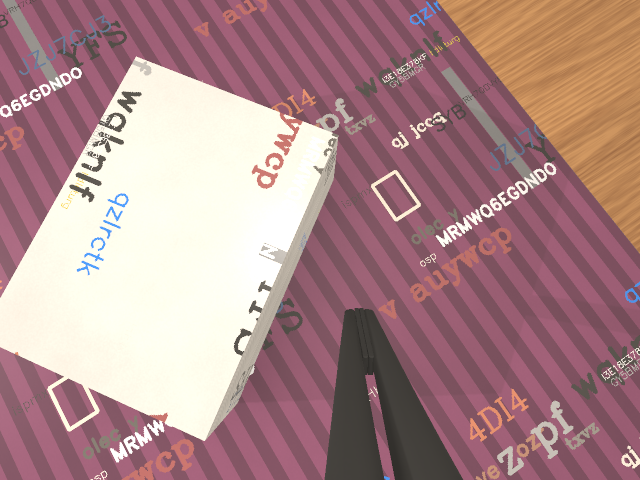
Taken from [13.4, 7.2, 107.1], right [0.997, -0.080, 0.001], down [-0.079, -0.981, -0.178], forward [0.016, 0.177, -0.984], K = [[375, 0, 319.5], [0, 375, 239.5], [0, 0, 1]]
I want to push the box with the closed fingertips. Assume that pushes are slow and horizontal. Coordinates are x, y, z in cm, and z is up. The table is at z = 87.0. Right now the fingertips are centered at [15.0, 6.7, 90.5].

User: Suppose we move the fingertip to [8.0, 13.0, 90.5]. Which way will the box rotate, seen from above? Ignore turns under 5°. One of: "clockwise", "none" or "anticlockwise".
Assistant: anticlockwise

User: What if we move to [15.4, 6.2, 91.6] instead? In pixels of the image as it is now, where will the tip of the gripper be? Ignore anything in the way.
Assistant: [372, 328]

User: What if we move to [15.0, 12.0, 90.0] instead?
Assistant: [346, 200]
